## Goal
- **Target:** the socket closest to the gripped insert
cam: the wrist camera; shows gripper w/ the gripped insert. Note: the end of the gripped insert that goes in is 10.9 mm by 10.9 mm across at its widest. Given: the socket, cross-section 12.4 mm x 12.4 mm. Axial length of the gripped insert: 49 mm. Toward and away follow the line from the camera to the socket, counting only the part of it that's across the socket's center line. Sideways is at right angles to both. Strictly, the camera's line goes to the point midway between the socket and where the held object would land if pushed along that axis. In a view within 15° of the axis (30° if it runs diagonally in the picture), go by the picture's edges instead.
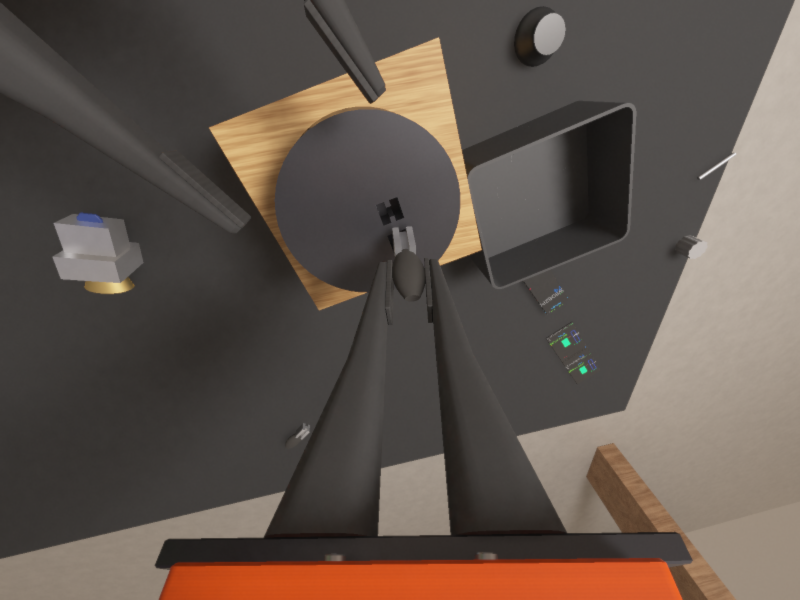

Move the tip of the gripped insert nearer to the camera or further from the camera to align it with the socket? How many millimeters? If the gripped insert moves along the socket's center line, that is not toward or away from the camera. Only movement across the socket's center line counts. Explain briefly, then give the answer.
Tip at (402, 234), socket at (400, 241)
Gap along the axis ≈ 1.8 mm
Pushed straight in, it lands at (401, 233)
Its miss has a component of 6.7 px nearer to the camera
Scale that way ≈ 1.61 px/mm
Offset = 6.7 / 1.61 = 4.2 mm
Answer: further, 4.2 mm

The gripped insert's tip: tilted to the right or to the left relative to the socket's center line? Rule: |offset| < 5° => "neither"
right

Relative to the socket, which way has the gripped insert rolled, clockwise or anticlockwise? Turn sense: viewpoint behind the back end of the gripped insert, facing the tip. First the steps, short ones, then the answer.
Across its tip, its midline runs from (393, 235) to (411, 234)
Matched to the socket, that would run from (393, 237) to (411, 232)
So it's rolled about 15° clockwise
Answer: clockwise

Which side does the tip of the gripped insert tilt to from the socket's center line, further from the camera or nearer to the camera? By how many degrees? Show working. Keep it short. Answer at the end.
Tip at (402, 234)
30 mm back along its center line: (408, 270)
If it were straight, that would be at (412, 257)
The difference has a component of 10.6 px further from the camera
At about 1.77 px/mm, that's 10.6 / 1.77 = 6.0 mm
Its back end leans asin(6.0 / 30) = 12° that way, so its tip points nearer to the camera
Answer: nearer, 12°
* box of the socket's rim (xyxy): [387, 228, 413, 253]
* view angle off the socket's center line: 25°
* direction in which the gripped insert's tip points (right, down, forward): [-0.10, -0.72, 0.68]
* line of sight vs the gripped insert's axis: 36°
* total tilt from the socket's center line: 15°
